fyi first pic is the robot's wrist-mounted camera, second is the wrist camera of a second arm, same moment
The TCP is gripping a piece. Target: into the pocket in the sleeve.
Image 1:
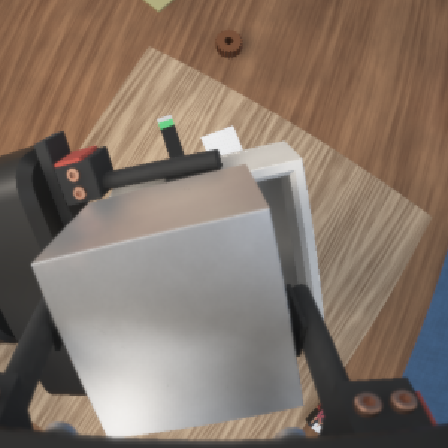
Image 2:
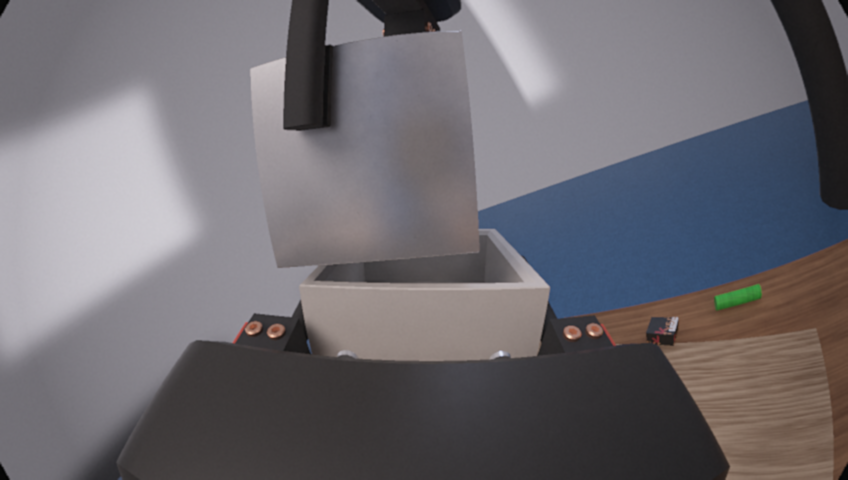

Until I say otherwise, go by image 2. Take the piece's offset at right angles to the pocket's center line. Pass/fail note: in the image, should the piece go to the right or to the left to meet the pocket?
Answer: To the right
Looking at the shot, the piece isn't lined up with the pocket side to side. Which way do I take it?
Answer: Right
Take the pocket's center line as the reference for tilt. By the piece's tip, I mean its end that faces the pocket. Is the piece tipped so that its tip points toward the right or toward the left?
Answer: Its tip points toward the right.
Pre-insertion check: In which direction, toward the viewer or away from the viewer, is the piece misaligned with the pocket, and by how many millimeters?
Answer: Toward the viewer, 11.3 mm
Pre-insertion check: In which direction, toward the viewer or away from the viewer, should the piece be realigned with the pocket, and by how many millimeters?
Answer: Away from the viewer, 11.3 mm
